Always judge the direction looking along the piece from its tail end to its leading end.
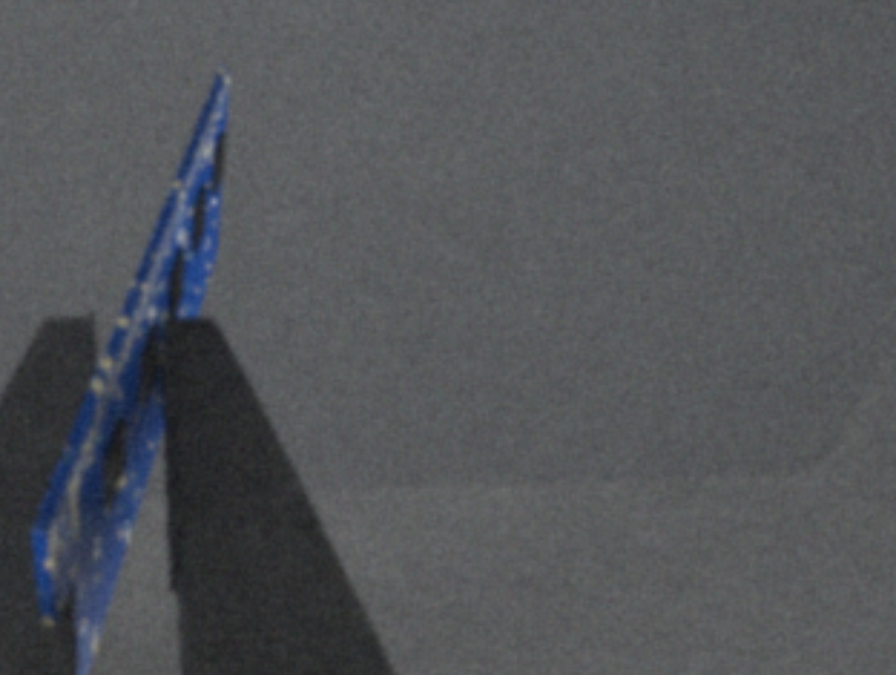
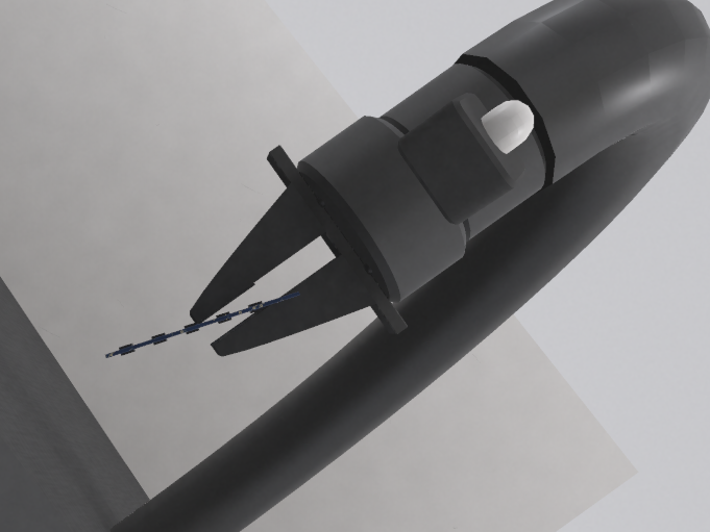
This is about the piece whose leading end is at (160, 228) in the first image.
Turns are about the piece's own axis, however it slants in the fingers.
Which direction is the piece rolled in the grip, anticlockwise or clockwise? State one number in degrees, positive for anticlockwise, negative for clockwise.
17

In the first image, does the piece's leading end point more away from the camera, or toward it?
toward
